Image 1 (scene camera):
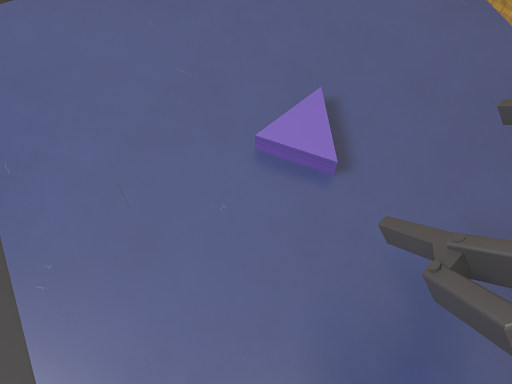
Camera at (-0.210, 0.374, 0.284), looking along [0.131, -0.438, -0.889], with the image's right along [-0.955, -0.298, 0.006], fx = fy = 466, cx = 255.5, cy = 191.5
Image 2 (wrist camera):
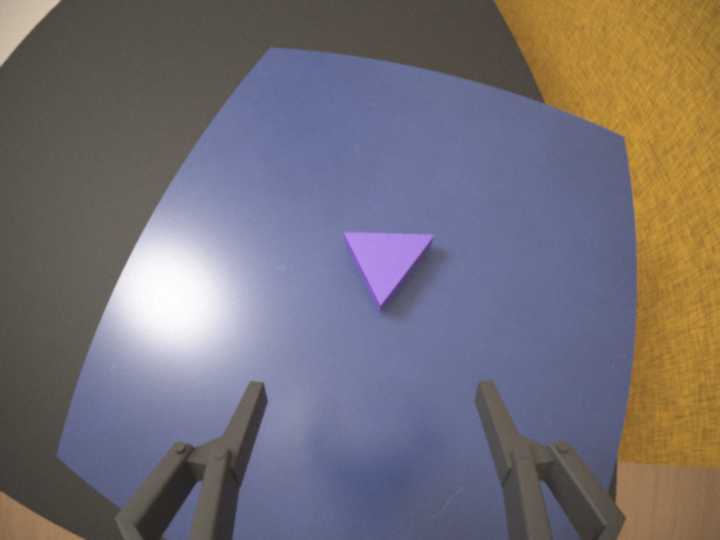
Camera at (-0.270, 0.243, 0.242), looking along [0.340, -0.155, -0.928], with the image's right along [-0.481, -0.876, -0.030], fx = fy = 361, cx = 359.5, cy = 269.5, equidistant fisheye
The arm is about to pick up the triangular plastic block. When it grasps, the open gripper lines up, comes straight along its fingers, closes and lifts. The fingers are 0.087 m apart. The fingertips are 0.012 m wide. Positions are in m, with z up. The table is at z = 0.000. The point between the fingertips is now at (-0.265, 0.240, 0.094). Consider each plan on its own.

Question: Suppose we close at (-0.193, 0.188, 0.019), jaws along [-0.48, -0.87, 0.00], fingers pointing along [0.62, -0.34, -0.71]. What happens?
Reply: It slips out of the fingers as they lift.

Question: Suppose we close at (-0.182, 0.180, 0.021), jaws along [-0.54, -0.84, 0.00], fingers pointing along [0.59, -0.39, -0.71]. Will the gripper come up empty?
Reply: Yes.

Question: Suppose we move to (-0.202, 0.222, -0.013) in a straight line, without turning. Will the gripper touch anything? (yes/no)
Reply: yes
